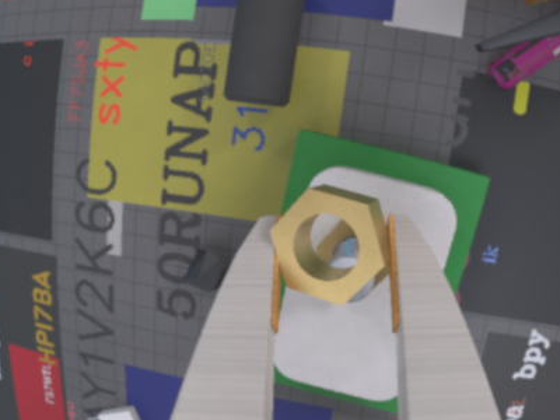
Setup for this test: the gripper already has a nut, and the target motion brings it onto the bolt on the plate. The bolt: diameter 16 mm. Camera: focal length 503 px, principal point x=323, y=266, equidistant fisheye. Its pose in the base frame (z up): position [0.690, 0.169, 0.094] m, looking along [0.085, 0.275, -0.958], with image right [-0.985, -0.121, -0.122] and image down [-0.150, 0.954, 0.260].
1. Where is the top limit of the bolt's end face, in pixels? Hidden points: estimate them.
x=349, y=257
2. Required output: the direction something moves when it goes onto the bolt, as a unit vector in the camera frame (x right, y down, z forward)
[0.12, -0.26, 0.96]
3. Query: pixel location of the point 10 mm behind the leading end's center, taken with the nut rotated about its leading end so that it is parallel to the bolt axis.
x=336, y=246
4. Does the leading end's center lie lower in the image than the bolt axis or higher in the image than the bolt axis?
Higher
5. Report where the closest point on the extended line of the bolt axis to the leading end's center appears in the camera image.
x=344, y=300
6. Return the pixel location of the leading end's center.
x=340, y=237
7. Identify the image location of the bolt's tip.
x=349, y=279
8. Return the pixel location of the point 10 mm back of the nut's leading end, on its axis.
x=329, y=245
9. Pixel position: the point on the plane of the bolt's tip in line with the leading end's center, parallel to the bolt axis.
x=346, y=224
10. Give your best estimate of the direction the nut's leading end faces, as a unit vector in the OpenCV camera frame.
[0.29, -0.23, 0.93]
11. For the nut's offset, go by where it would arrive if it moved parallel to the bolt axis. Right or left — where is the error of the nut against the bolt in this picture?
Left
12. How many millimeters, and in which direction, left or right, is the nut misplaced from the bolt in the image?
1 mm, left
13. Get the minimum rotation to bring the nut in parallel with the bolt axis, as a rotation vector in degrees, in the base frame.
[0, -10, 0]
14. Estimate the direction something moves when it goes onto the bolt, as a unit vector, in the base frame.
[0.00, 0.00, -1.00]
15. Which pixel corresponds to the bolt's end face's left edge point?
x=326, y=278
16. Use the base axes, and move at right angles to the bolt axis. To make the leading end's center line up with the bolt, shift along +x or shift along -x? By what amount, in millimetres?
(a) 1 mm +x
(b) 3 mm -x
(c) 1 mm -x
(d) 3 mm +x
b
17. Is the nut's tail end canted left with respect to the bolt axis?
Yes
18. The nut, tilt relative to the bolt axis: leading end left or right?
Right
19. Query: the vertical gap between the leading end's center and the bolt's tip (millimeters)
20
